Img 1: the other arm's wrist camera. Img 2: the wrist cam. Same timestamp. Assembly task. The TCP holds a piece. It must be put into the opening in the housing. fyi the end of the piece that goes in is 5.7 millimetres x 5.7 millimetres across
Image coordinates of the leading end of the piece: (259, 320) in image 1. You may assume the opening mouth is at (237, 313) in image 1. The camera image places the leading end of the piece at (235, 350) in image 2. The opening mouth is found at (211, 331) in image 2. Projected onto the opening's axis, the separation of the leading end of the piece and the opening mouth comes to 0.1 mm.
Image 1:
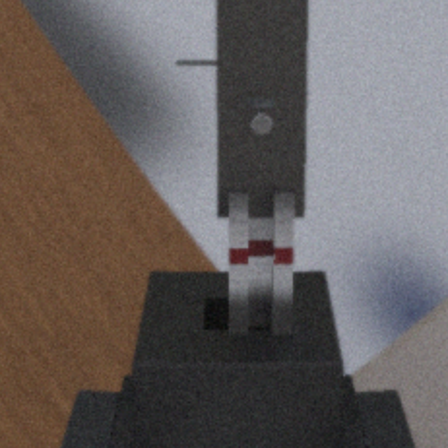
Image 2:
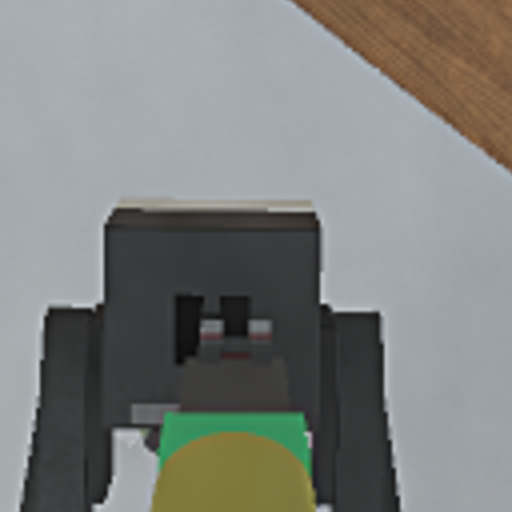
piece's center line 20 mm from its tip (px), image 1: (261, 127)
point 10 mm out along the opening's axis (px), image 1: (237, 222)
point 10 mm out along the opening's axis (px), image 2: (209, 352)
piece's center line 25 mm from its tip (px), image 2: (234, 412)
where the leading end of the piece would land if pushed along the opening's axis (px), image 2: (235, 350)
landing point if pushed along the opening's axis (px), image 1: (259, 321)
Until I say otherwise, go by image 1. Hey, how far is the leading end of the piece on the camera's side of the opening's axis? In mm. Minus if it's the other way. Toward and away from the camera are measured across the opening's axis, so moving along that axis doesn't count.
1.6
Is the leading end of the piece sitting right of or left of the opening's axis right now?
right
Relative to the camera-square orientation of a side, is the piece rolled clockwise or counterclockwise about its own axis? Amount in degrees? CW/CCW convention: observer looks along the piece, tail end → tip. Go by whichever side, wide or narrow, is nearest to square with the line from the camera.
1.5 deg counterclockwise
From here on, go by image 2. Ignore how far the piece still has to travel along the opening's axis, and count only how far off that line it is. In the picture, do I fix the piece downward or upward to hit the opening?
Fix it upward in the picture.
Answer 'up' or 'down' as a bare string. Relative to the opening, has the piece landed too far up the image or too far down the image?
down
